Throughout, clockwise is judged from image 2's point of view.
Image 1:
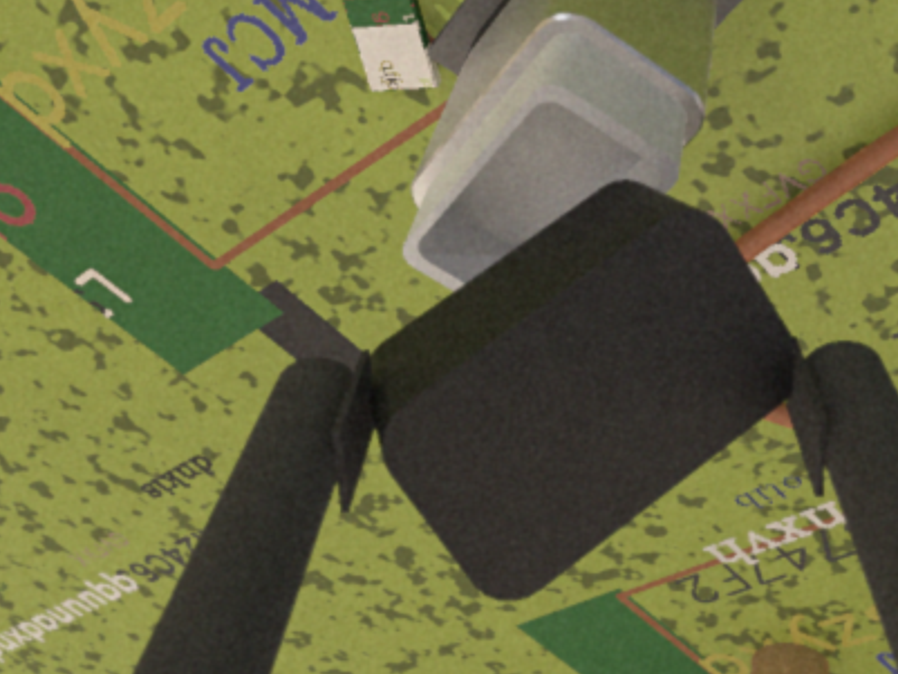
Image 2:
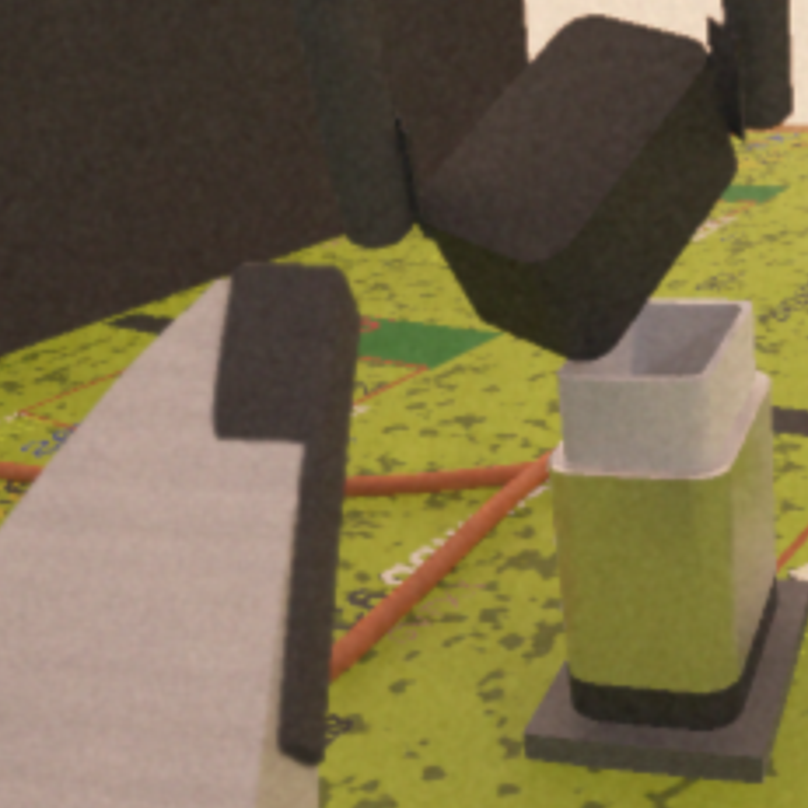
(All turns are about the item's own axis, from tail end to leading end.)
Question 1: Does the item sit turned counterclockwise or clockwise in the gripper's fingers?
counterclockwise
